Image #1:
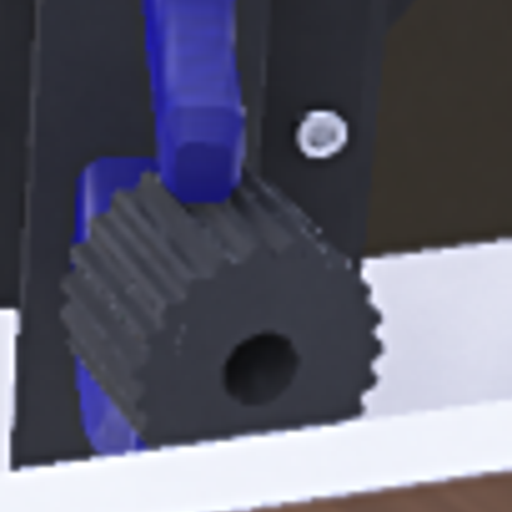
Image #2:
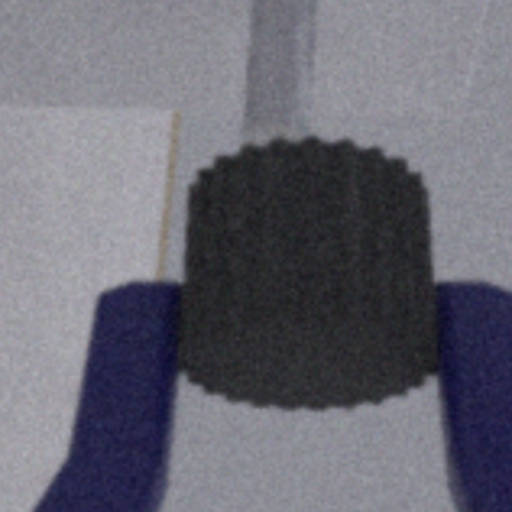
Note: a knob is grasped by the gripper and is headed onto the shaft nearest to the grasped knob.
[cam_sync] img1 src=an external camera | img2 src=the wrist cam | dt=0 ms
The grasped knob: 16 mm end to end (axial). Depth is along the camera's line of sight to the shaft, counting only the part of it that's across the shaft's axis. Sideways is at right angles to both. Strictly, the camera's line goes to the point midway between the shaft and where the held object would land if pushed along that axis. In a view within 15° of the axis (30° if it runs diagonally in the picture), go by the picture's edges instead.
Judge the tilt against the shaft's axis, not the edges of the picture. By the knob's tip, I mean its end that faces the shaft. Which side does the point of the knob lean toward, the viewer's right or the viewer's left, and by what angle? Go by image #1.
The viewer's left, 2°

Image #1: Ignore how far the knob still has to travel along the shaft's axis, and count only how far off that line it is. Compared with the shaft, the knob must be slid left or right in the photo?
Left
